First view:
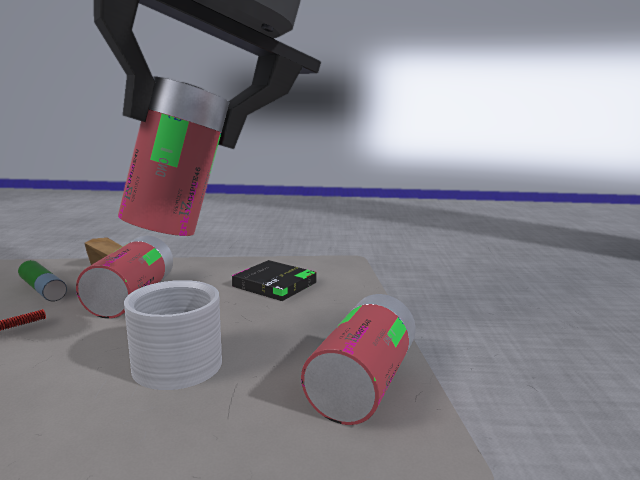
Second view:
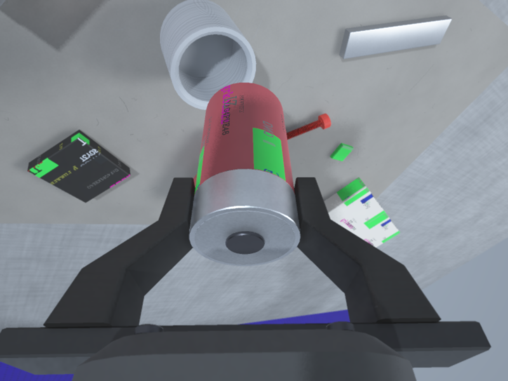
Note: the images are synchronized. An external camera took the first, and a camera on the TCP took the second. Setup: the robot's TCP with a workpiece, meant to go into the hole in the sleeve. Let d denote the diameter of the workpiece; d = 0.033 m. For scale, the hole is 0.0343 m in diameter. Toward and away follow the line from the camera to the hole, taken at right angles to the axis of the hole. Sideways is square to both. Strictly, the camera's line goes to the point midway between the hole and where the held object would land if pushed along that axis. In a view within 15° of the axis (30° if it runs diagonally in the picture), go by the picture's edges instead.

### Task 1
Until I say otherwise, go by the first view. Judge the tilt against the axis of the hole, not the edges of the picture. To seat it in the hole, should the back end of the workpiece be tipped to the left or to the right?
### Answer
left
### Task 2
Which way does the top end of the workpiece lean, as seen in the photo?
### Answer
Right
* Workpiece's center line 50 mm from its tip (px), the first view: [185, 114]
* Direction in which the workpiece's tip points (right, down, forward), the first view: [-0.29, 0.95, 0.12]
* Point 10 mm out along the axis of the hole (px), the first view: [171, 276]
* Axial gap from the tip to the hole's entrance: 3.4 cm
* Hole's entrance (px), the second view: [215, 72]
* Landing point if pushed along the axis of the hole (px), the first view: [162, 296]
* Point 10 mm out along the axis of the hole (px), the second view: [220, 83]
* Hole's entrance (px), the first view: [172, 296]
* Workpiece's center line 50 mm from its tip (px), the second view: [245, 211]
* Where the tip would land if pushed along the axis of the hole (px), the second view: [223, 77]
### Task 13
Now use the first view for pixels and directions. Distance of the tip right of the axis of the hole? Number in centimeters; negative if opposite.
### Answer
-0.4
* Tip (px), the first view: [156, 225]
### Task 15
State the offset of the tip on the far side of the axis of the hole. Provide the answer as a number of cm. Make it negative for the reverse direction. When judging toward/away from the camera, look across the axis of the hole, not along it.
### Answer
0.2
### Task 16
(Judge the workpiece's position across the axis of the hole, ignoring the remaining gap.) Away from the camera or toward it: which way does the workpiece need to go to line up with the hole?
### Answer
toward
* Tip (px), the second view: [244, 117]
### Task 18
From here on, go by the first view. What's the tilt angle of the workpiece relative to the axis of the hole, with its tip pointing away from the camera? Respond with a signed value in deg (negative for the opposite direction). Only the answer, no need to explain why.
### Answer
-3.7
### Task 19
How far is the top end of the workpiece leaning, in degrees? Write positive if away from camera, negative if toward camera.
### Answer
+3.7°
